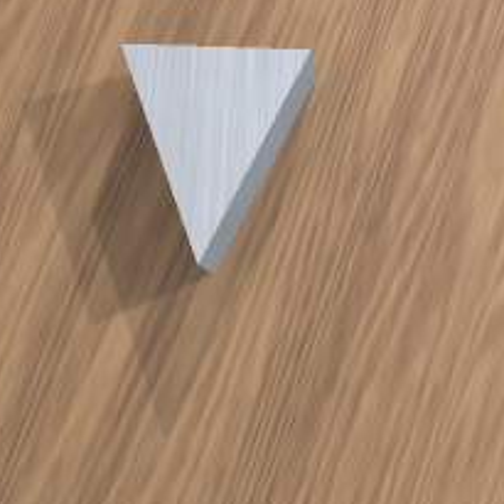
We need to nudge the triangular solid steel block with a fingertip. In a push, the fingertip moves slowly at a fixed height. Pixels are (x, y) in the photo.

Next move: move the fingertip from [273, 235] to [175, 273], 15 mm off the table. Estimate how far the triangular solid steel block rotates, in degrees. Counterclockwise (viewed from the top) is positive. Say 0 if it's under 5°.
-21
